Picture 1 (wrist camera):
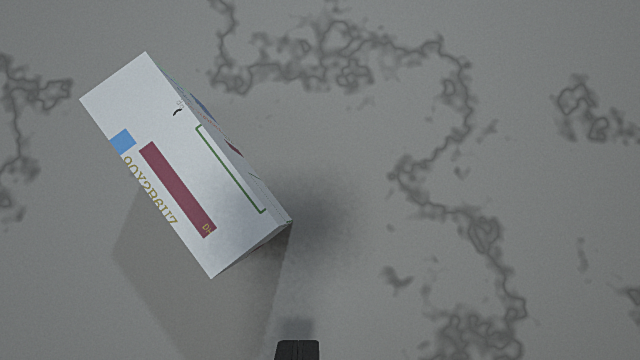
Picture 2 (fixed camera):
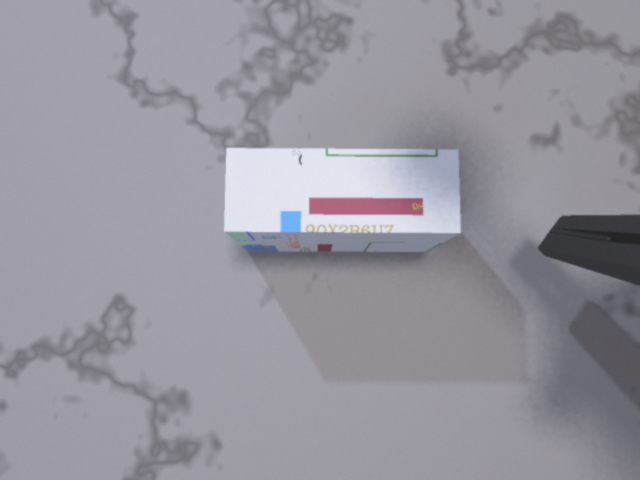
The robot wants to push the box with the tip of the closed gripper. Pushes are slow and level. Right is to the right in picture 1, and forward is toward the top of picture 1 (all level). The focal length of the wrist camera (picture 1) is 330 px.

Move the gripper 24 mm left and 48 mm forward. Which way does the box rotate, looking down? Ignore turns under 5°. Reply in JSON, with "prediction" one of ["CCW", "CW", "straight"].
{"prediction": "straight"}
